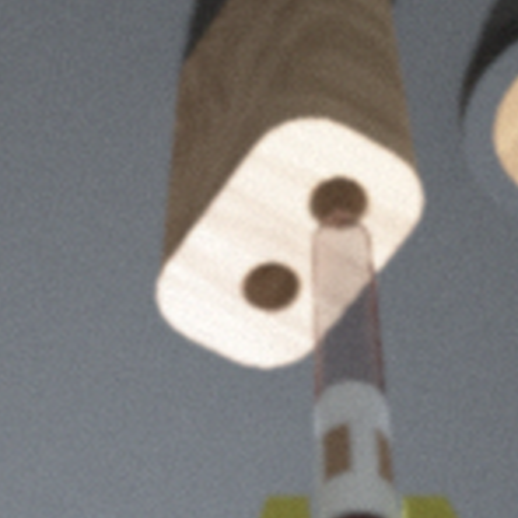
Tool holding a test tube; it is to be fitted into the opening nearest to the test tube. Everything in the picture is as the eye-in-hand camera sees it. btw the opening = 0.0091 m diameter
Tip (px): (340, 215)
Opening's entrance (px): (339, 202)
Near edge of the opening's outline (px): (337, 177)
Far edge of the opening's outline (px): (341, 227)
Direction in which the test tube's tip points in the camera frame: [0.00, -0.51, 0.86]
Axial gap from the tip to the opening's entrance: 11.6 mm
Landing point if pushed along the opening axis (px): (336, 173)
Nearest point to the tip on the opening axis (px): (342, 244)
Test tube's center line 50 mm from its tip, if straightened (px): (357, 445)
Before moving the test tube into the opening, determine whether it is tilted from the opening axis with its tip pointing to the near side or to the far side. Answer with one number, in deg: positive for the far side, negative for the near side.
2.2
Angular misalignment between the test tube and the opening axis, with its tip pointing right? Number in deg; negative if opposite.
0.6
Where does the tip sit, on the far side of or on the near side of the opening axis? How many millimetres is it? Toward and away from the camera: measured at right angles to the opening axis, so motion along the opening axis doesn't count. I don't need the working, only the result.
Near side, 5.1 mm
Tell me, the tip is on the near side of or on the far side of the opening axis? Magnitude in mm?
Near side, 5.1 mm
